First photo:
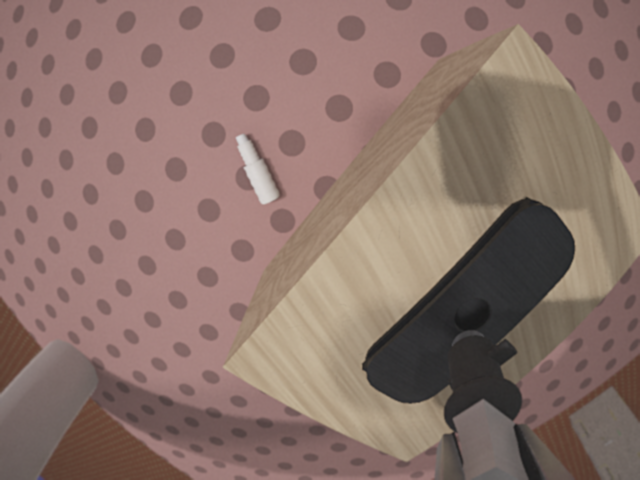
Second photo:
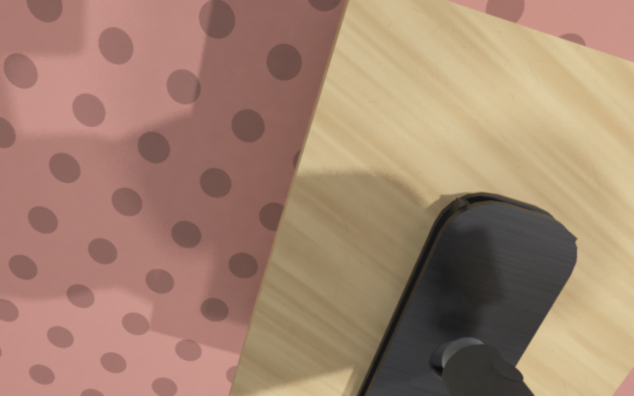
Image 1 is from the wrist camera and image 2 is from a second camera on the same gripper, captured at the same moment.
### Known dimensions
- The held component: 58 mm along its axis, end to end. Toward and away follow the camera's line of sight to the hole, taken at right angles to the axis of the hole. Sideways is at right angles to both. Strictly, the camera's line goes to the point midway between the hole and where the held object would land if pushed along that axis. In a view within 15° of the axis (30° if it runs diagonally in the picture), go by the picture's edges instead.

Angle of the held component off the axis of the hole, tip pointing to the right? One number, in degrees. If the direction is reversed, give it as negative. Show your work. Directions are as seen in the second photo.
Tip at (463,356)
10 mm back along its center line: (481,383)
If it were straight, that would be at (475,385)
The difference has a component of 6.5 px to the right
At about 4.22 px/mm, that's 6.5 / 4.22 = 1.5 mm
Its rear end leans asin(1.5 / 10) = 9° that way, so its tip points to the left
Answer: -9
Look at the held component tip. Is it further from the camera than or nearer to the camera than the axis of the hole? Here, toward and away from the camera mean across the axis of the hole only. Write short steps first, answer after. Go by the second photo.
The second photo: tip at (463,356), hole at (455,361)
The first photo: tip at (468,343), hole at (473,316)
Let g be the gap along the axis, d the offset away from the second photo's camera, and s the offset to the right in the second photo
s ≈ 2.5 mm
In the second photo it looks -0.7 mm out along the axis: 0.69 g + 0.72 d - 0.01 s = -0.7
In the first photo it looks 7.6 mm out along the axis: 0.64 g - 0.62 d - 0.45 s = 7.6
Solving: g = 6.6 mm, d = -7.3 mm
Answer: Nearer
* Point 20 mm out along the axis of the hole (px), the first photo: (492,349)
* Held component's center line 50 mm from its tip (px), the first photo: (493,461)
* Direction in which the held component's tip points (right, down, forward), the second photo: [-0.09, -0.29, 0.95]
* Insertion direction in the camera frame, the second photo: [0.05, -0.36, 0.93]
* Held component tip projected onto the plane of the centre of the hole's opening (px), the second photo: (457,339)
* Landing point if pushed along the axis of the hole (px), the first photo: (463,332)
